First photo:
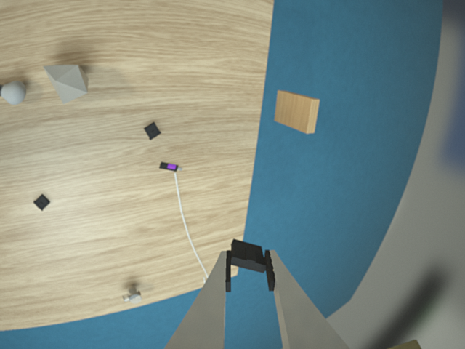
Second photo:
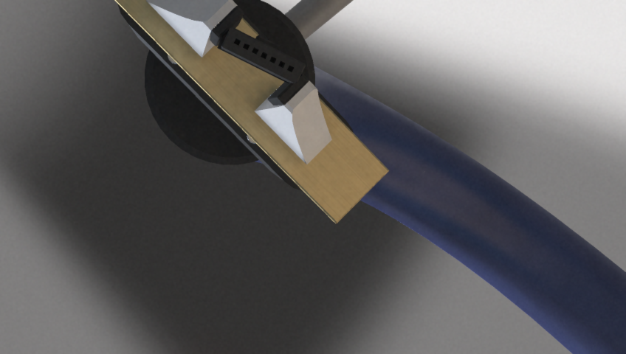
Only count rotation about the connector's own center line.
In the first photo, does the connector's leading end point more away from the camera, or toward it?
Away
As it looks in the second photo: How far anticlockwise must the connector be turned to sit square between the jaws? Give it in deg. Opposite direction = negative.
-19.5
